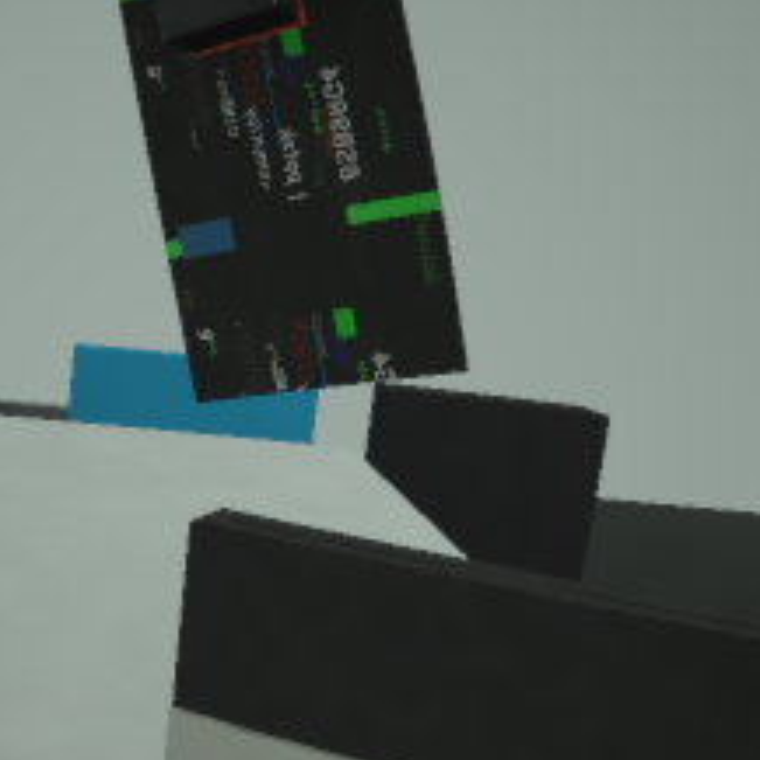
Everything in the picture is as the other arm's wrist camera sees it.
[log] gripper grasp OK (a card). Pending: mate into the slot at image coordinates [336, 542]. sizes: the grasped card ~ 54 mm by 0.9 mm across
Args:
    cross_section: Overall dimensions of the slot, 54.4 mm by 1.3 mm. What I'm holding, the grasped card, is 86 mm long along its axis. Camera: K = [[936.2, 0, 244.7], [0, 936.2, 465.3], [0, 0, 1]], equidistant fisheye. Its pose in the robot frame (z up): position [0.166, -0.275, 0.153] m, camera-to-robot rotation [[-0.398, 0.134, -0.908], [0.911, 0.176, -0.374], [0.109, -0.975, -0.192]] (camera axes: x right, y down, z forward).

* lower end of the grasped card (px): [326, 387]
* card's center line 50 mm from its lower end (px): [277, 121]
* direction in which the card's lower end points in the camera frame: [0.18, 0.96, 0.22]
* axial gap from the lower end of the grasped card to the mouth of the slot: 39.9 mm
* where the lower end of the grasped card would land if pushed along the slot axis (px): [300, 591]
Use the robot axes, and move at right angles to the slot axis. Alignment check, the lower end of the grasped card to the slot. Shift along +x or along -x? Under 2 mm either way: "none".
-x
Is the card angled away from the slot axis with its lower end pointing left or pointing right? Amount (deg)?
right, 17°
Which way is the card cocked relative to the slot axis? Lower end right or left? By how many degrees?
right, 17°
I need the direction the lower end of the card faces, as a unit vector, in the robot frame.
[-0.14, 0.25, -0.96]
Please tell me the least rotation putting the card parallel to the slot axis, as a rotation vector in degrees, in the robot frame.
[-15, -8, 0]
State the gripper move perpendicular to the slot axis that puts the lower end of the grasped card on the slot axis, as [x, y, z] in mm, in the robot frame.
[-39.8, -5.4, 0.0]
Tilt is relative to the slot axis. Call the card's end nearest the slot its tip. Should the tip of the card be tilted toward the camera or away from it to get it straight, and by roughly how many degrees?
Toward the camera, 4°
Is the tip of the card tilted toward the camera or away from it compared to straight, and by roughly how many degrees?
Away from the camera, 4°
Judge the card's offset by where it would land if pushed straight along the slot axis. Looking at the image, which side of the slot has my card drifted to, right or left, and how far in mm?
Left, 6.4 mm
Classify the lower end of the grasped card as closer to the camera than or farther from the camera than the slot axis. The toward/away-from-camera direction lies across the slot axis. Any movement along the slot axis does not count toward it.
closer
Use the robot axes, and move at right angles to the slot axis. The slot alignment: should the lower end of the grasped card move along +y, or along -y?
-y
